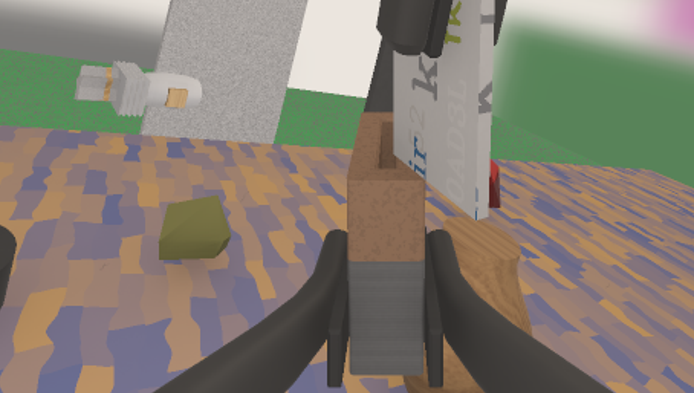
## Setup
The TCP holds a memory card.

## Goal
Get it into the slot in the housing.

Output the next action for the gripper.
Turn the memory card 27° clockwise, as seen from its back end. Move the memory card 8.1 mm left and 17.9 mm farther from the camera. Then push it straight in.
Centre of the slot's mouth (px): [387, 139]
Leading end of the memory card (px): [434, 182]
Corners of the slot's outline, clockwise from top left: [382, 119], [394, 119], [394, 167], [378, 167]
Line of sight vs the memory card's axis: 64°
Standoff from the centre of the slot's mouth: 0.2 mm
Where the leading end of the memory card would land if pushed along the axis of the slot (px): [434, 183]
